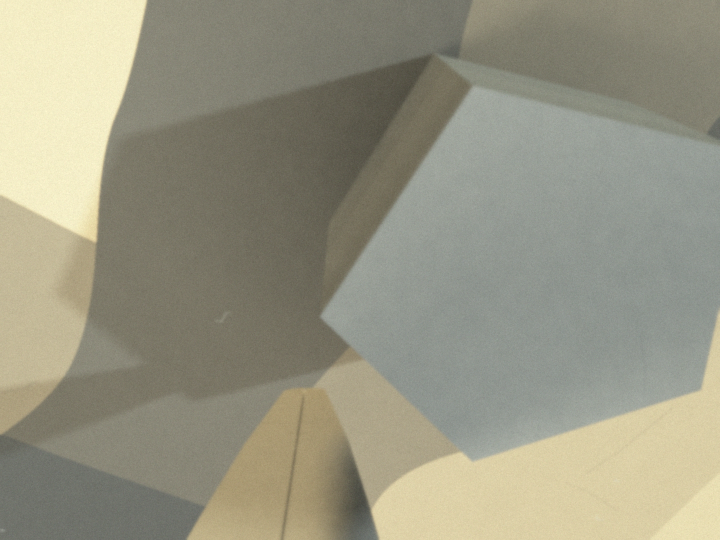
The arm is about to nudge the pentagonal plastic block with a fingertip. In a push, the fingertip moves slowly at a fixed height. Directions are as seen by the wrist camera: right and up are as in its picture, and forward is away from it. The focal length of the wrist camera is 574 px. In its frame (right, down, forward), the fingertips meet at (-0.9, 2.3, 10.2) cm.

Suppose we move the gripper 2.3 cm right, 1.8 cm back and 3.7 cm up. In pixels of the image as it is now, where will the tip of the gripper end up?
(455, 174)

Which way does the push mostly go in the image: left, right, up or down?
up

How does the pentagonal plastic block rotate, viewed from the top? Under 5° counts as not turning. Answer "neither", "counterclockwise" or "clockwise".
clockwise

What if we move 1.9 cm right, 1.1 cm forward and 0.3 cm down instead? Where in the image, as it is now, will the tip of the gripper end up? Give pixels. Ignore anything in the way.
(409, 402)

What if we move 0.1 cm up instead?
(306, 393)
